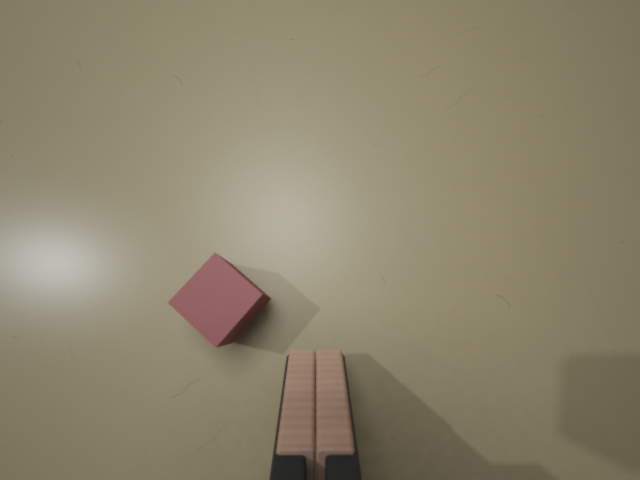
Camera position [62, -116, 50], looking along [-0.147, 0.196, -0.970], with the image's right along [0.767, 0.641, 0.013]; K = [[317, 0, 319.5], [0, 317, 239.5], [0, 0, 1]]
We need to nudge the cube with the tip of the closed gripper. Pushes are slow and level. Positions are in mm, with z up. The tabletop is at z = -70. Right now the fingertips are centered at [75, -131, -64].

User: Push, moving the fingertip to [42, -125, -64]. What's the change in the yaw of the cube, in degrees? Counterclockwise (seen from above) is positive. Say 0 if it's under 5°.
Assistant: 40

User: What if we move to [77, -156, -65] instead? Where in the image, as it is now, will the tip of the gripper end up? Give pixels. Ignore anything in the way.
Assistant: [269, 450]
